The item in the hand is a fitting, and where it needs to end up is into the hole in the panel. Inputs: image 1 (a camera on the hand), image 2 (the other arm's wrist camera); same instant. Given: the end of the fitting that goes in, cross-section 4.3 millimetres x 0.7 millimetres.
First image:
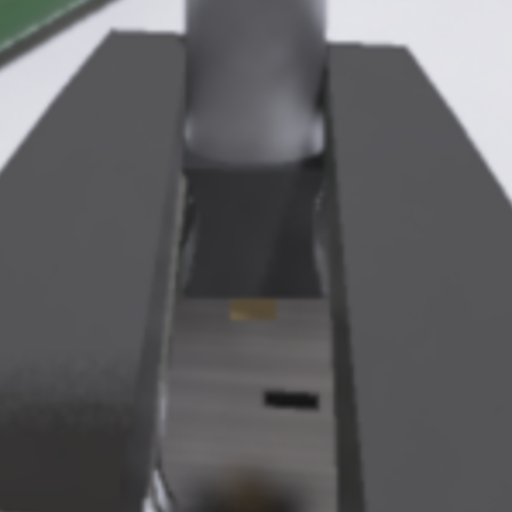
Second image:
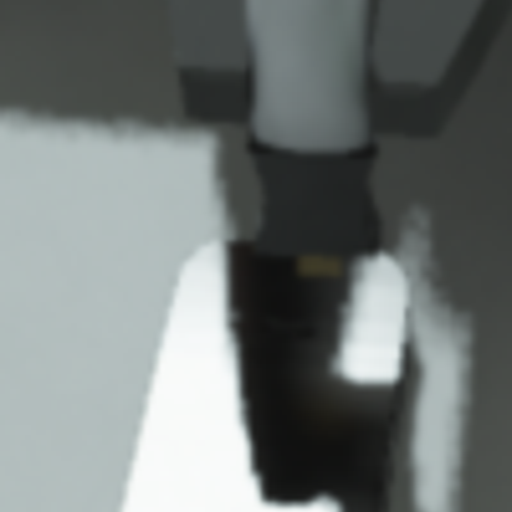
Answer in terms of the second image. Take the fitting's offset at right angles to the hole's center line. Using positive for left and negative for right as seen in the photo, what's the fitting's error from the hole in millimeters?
-3.7 mm
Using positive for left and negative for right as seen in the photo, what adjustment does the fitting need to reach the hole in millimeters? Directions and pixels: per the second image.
+3.7 mm
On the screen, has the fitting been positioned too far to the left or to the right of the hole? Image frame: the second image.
It has been positioned too far to the right.
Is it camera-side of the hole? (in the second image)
Yes.
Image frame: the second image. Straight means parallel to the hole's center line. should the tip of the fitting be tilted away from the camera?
yes
